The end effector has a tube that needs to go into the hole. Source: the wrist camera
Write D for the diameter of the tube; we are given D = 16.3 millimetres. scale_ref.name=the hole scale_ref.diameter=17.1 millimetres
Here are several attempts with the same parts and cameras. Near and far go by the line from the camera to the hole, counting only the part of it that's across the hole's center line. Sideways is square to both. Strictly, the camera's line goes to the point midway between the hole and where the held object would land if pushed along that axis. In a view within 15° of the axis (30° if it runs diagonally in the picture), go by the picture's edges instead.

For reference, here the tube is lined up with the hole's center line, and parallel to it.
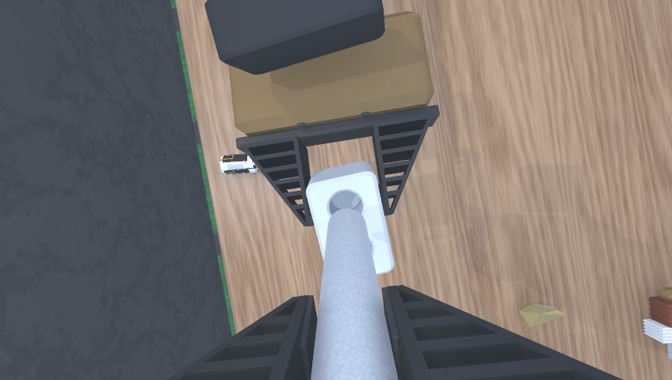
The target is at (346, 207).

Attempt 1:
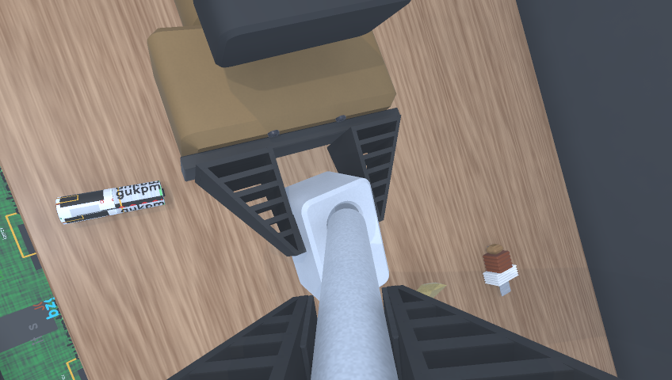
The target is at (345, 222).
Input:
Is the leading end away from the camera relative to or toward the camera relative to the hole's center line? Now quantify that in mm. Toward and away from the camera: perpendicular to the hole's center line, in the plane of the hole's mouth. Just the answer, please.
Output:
Toward, 2 mm
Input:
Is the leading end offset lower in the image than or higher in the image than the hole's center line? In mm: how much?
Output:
Lower, 1 mm
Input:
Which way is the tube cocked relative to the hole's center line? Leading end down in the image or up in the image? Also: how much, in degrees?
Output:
Up, 18.3°
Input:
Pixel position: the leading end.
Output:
(346, 226)

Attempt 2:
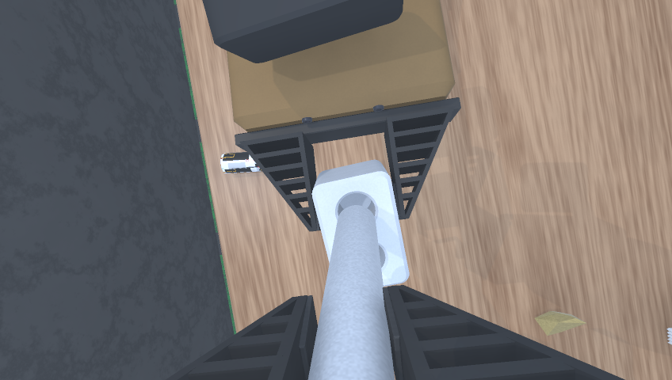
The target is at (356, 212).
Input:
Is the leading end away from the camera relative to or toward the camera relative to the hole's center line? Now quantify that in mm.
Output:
Away, 2 mm
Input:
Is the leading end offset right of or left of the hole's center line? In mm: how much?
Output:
Left, 1 mm
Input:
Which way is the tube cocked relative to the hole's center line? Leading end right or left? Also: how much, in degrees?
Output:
Right, 2.7°
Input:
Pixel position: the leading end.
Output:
(356, 223)

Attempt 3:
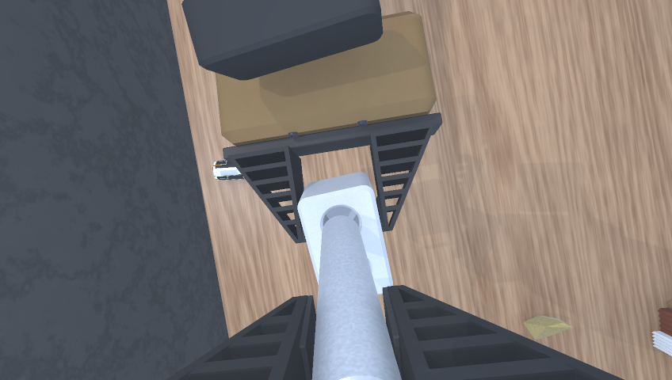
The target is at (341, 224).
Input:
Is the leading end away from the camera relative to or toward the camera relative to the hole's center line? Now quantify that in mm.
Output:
0 mm
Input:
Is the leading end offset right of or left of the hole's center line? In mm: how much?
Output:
0 mm
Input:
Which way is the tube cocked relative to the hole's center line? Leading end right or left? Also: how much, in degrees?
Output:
Left, 2.0°
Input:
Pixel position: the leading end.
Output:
(340, 233)

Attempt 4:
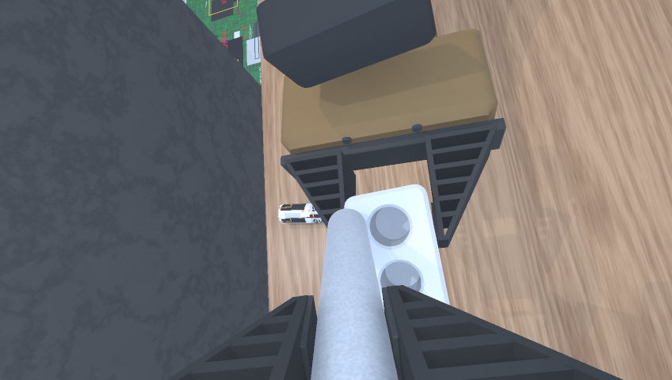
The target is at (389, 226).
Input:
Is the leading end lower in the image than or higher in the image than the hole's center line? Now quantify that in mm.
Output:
0 mm
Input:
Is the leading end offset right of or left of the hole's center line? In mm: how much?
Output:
Left, 17 mm
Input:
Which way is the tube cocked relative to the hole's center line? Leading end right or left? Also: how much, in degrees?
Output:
Left, 12.2°
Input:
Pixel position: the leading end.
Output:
(346, 226)

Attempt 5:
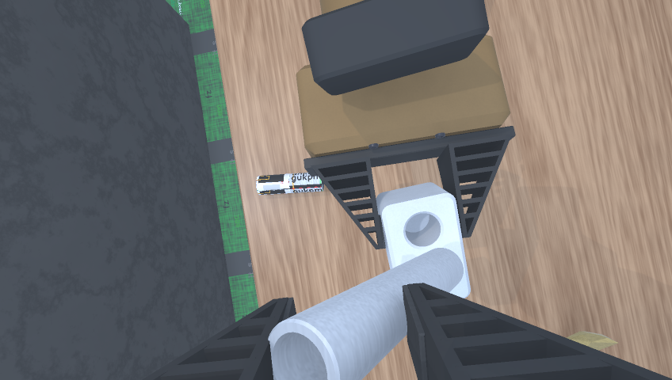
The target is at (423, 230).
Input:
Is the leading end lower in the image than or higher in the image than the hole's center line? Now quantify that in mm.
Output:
Lower, 6 mm
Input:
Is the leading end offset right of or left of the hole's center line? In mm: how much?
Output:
Right, 1 mm
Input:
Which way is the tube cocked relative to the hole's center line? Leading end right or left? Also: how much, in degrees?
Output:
Right, 31.3°
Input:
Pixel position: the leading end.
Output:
(442, 268)

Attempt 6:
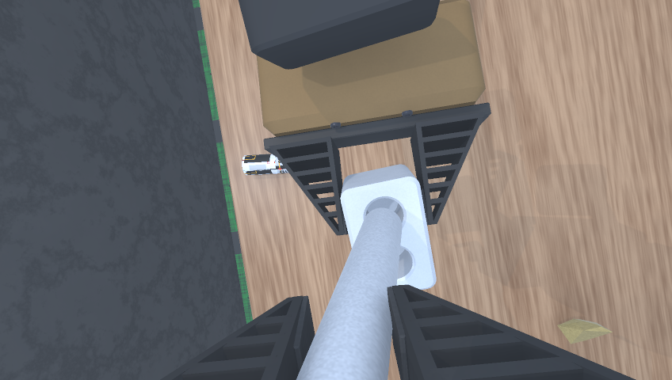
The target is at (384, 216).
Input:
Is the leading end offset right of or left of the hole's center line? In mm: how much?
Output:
Left, 2 mm
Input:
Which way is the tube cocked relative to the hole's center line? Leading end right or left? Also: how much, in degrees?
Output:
Right, 9.0°
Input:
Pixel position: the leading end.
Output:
(382, 226)

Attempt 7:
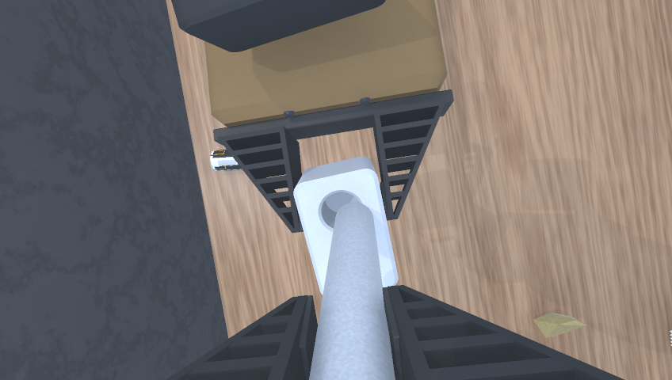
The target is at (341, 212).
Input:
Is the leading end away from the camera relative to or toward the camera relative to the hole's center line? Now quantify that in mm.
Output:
Away, 4 mm
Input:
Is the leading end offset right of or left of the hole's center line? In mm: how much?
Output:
Right, 5 mm
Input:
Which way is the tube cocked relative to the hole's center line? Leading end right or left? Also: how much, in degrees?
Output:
Right, 1.8°
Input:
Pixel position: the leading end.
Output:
(354, 220)
